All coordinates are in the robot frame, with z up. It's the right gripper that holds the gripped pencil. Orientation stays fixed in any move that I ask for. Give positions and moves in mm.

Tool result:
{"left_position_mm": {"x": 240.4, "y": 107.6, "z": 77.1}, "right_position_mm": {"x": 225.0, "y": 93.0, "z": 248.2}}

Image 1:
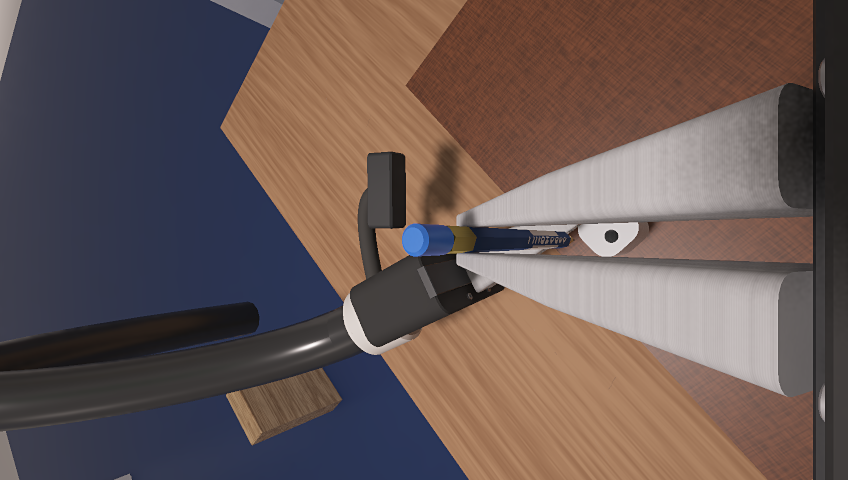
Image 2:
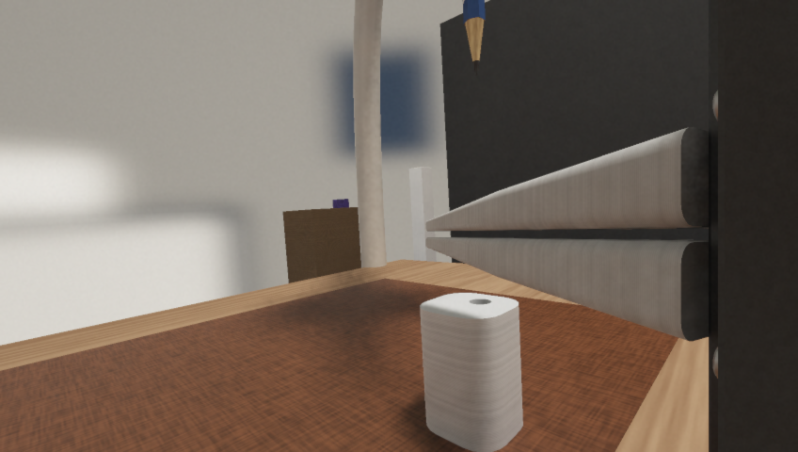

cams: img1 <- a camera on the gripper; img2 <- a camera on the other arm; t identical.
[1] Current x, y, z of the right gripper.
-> {"x": 225.0, "y": 93.0, "z": 248.2}
